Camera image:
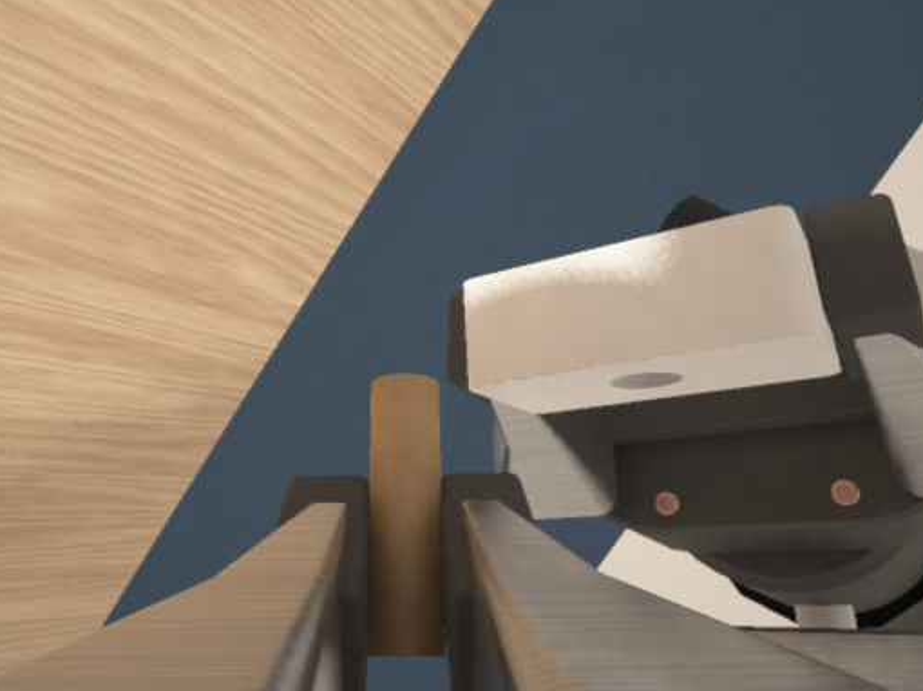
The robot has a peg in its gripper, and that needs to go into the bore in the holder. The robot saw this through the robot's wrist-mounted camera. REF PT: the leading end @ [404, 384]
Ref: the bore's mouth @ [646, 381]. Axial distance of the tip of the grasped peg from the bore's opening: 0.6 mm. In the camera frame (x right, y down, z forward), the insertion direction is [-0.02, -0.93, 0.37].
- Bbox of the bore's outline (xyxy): [610, 372, 682, 388]
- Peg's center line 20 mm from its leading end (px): [405, 532]
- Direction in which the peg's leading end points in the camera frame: [0.00, -0.89, 0.46]
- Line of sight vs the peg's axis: 71.5 deg
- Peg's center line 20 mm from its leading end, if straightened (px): [407, 533]
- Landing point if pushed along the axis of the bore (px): [404, 380]

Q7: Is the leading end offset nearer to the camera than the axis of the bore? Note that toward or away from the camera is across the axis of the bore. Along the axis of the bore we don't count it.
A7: Yes

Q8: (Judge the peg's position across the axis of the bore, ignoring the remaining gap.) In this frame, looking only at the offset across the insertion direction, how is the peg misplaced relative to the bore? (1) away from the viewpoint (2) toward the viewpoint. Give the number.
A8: 2

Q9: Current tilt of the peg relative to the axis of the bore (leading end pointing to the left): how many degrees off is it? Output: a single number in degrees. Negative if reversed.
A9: 0.0

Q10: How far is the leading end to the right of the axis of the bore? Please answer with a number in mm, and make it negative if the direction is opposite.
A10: -34.1

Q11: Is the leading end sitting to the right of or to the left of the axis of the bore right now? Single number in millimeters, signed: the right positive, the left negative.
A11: -34.1

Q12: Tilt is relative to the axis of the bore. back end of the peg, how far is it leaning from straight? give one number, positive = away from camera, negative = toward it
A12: -5.5°

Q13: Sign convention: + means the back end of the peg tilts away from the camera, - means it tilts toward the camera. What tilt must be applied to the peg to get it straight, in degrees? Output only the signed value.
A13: +5.5

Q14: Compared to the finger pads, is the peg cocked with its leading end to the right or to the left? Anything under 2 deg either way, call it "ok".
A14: ok
